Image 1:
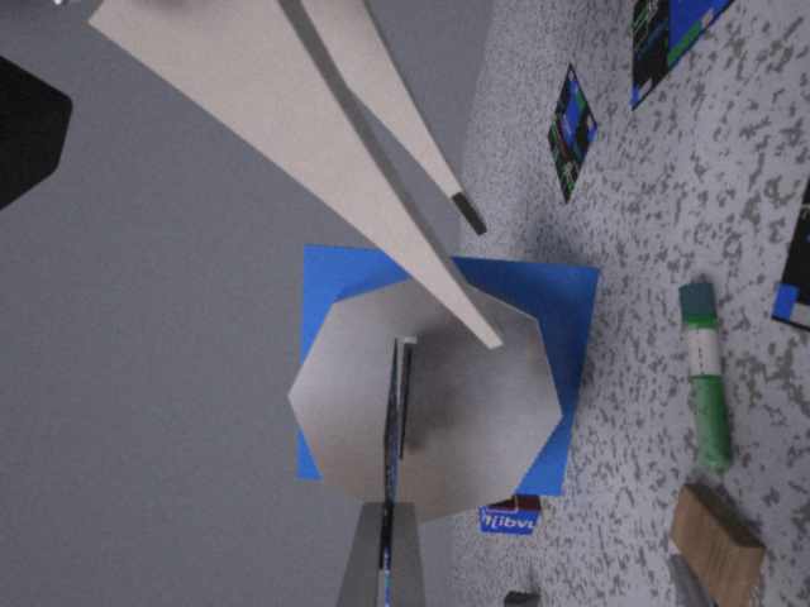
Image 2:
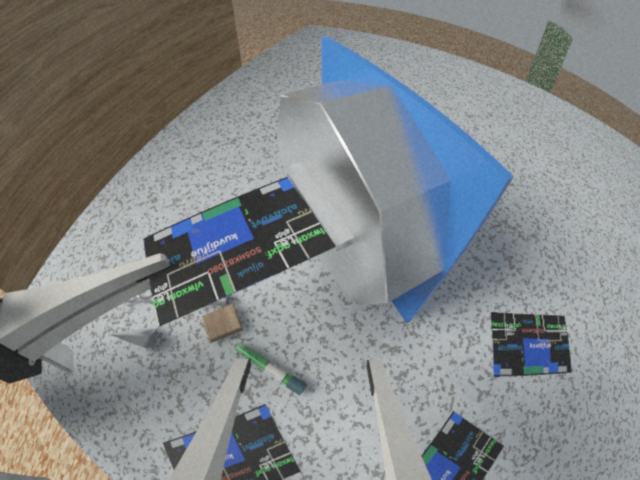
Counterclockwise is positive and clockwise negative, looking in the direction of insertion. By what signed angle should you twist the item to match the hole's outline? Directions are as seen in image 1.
-5°
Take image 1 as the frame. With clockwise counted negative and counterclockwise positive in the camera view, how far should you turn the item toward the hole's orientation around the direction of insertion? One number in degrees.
-5°
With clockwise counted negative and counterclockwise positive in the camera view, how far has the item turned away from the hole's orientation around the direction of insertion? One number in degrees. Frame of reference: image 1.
+5°
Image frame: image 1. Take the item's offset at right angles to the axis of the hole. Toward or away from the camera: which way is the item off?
Toward the camera
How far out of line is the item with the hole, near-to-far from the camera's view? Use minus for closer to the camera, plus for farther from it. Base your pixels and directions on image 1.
-4.9 mm
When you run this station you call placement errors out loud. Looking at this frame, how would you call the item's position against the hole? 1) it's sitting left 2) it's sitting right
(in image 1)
1
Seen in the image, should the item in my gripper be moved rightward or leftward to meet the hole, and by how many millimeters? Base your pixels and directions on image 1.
Rightward, 4.2 mm
